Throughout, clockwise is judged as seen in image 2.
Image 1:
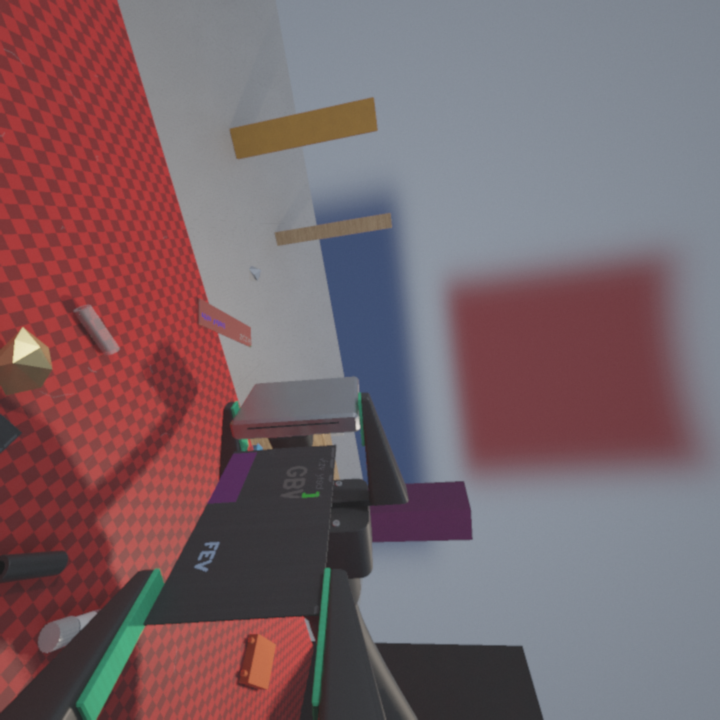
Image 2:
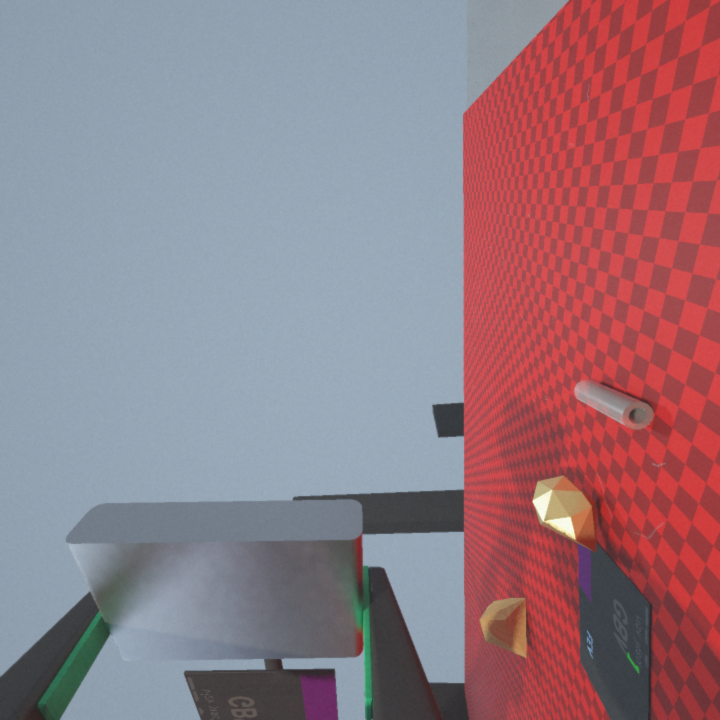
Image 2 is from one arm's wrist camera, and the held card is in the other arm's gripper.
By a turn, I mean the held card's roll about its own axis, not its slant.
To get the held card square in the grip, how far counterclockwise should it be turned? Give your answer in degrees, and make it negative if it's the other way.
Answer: 5
